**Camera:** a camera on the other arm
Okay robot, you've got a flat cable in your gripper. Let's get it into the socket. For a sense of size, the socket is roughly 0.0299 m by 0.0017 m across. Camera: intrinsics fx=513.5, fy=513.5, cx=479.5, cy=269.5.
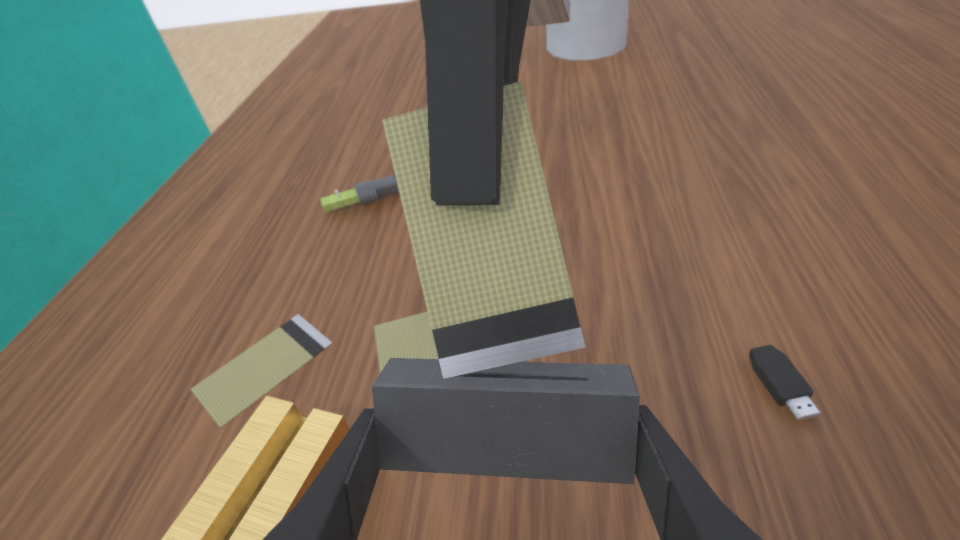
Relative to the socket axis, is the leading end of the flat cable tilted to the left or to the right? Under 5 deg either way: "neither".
right
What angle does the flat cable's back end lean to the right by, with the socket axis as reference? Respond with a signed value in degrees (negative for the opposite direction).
-13
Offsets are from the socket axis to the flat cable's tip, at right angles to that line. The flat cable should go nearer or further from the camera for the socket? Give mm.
Further, 6 mm.
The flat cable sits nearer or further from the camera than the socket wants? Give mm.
Nearer, 6 mm.
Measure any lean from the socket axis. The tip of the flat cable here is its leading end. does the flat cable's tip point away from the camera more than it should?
no
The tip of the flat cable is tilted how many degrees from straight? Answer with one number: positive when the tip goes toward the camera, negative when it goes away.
+17°
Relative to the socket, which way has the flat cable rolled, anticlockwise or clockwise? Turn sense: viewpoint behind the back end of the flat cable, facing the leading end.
anticlockwise
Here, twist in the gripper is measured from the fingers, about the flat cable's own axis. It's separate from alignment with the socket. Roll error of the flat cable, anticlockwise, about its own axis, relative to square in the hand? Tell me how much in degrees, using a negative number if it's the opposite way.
12
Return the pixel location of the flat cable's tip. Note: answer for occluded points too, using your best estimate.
(513, 363)
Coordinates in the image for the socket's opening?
(515, 375)
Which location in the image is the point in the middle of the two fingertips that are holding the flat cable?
(470, 206)
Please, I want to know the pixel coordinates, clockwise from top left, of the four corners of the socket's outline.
(447, 371), (587, 376), (587, 380), (445, 375)
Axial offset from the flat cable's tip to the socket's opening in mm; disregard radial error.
6 mm
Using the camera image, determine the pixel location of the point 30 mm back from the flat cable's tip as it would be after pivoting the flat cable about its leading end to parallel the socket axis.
(511, 212)
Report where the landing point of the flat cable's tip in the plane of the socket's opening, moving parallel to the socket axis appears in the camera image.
(513, 391)
